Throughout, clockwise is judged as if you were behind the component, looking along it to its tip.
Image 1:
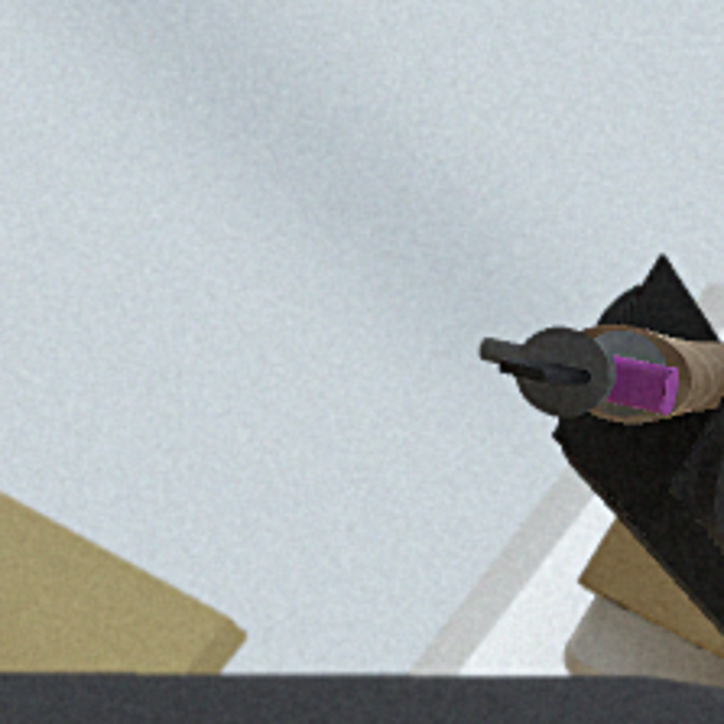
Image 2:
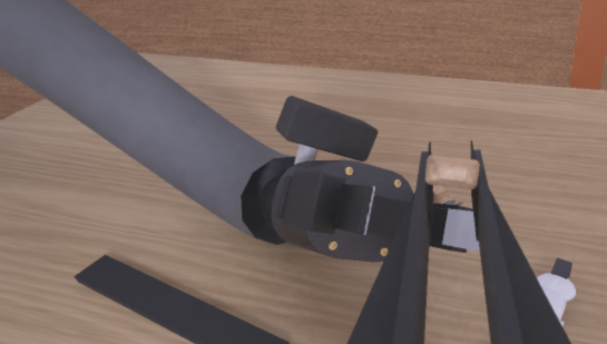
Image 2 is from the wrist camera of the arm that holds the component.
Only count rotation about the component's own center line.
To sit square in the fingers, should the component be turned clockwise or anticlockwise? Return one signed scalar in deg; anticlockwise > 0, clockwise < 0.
9
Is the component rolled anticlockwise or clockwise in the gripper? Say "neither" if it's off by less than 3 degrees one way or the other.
clockwise
